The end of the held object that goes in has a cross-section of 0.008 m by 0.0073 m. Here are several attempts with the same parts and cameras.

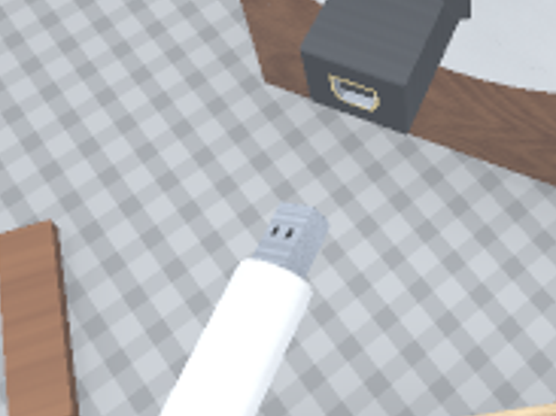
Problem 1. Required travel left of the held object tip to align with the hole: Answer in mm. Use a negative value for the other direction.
2.2
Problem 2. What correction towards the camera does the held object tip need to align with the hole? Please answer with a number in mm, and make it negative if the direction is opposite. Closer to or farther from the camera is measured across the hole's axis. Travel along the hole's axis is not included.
7.8
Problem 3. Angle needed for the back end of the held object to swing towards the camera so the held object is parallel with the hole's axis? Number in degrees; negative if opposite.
0
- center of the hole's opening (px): (354, 94)
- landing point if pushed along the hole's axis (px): (357, 114)

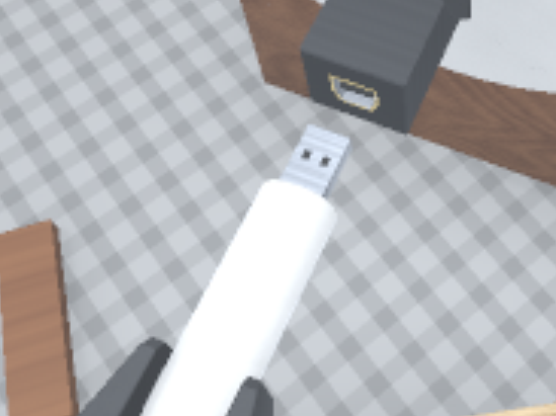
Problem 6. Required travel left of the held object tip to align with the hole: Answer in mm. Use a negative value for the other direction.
0.0
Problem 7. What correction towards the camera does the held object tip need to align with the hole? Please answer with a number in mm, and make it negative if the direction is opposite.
0.0
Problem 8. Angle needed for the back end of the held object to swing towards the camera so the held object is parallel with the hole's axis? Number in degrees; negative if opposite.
0
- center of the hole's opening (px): (354, 94)
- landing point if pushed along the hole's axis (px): (354, 94)

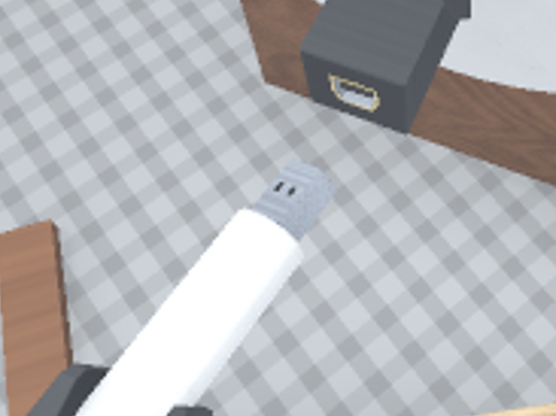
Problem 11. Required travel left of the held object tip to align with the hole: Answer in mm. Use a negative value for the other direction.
0.4
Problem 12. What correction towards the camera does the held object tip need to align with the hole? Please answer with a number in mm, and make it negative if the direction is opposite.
1.4
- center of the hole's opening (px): (354, 94)
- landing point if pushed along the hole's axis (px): (355, 98)
